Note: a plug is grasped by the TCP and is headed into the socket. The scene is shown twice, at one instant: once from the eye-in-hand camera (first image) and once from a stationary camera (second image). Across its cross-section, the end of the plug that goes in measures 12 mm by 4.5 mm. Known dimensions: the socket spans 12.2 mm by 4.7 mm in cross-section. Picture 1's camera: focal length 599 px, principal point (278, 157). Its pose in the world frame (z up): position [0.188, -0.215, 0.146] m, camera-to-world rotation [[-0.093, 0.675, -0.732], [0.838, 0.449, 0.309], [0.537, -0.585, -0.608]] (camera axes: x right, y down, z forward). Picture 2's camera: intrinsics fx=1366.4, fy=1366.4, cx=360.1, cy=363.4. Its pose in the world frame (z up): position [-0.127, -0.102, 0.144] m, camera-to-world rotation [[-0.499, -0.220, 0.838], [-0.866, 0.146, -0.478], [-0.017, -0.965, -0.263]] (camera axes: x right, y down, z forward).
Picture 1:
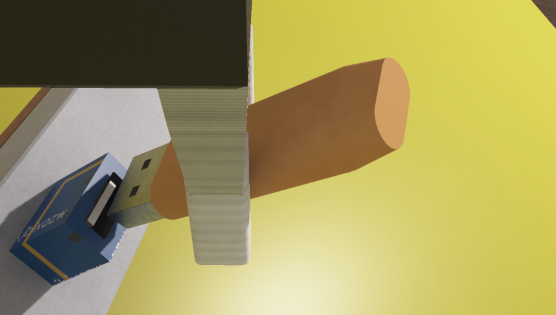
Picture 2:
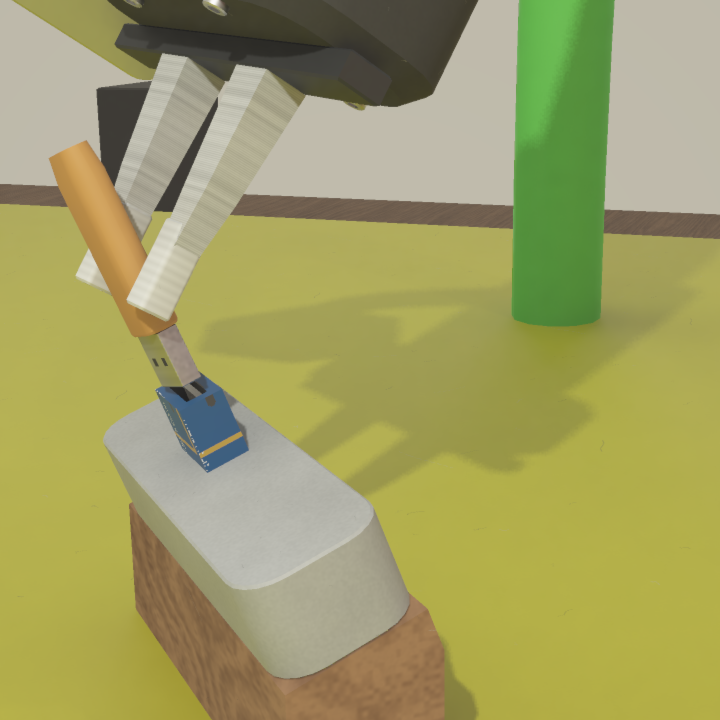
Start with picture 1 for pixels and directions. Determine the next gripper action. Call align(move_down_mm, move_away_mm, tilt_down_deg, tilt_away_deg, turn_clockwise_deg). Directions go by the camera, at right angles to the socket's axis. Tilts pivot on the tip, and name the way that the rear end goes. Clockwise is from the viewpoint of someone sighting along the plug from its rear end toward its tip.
align(0.2, -2.6, -5, 10, 9)

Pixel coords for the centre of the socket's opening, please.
(109, 204)

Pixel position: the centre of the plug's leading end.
(130, 192)

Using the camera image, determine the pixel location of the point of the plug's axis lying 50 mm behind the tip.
(385, 104)

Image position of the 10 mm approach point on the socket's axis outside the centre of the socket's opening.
(151, 183)

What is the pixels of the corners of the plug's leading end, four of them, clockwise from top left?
(133, 156), (152, 170), (127, 229), (105, 215)

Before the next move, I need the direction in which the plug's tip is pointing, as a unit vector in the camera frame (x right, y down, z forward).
[-0.74, 0.24, 0.63]

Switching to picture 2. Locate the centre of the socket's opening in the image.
(187, 389)

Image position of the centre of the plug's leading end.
(181, 382)

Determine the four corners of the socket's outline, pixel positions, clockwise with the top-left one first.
(168, 387), (188, 376), (207, 391), (186, 402)

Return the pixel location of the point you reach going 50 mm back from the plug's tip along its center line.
(69, 153)

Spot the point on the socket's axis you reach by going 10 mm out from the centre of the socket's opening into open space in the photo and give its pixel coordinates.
(168, 346)

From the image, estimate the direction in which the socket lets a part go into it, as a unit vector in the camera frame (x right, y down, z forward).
[0.34, 0.86, 0.39]

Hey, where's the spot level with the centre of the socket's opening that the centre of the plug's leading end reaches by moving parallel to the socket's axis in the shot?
(187, 394)

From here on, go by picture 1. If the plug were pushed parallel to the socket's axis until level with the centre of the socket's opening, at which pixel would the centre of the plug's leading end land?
(118, 197)
